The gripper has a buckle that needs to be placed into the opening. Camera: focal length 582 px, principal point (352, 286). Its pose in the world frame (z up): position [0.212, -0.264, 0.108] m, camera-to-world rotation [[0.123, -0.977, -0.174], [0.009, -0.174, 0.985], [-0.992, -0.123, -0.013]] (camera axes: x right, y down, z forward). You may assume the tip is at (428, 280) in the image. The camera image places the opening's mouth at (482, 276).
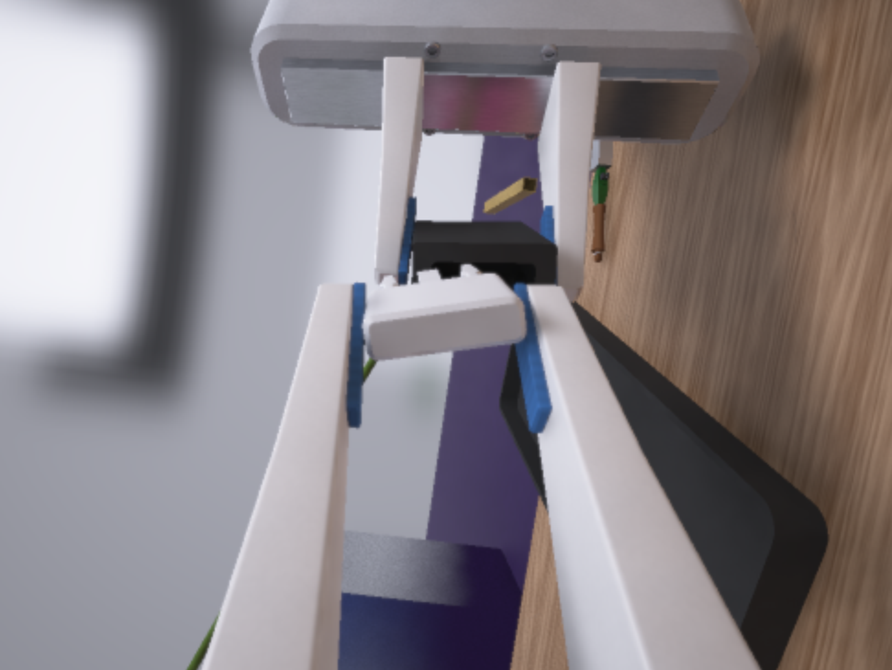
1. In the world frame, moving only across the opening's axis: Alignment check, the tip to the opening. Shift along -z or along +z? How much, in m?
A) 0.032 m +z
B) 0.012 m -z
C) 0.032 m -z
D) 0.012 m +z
B
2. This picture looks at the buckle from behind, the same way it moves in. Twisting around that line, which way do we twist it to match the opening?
Clockwise.
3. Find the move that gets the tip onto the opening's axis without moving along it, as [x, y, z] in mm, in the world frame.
[2.7, -1.3, -12.1]
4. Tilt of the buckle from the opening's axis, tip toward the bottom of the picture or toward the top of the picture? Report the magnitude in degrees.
1.2 degrees down
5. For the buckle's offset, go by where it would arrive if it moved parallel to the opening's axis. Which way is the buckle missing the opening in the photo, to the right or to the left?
It's missing it to the left.
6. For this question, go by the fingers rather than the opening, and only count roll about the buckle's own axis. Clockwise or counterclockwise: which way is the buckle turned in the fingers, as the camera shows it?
counterclockwise
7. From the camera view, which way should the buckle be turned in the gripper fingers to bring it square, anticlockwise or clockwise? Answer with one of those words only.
clockwise
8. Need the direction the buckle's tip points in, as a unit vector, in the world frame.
[0.04, 1.00, -0.05]
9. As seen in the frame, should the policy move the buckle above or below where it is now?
Above
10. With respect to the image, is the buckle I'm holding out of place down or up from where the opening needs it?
down
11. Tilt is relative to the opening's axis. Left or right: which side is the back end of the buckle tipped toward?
Right
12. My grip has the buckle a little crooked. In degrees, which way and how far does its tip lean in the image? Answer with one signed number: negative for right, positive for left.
2.4°
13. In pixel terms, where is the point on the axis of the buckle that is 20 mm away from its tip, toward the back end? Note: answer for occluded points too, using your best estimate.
(434, 300)
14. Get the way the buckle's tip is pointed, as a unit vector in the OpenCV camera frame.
[0.07, -0.21, 0.98]
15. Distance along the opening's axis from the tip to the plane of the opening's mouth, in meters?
Can't tell exactly from nearly end-on: roughly 0.000 to 0.011 m. A look from the side would settle it.
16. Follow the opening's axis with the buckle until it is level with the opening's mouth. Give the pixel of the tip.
(428, 279)
